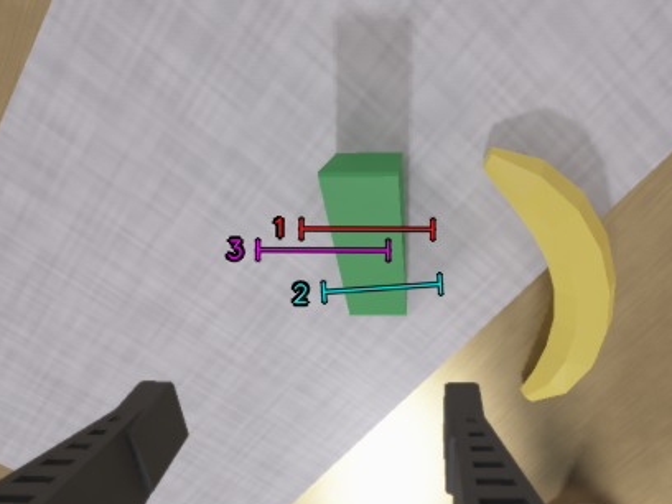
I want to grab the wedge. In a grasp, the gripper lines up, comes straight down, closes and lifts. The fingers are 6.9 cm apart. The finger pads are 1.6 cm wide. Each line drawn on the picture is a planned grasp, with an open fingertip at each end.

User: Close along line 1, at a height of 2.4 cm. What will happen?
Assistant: It's held firmly, and lifts cleanly.
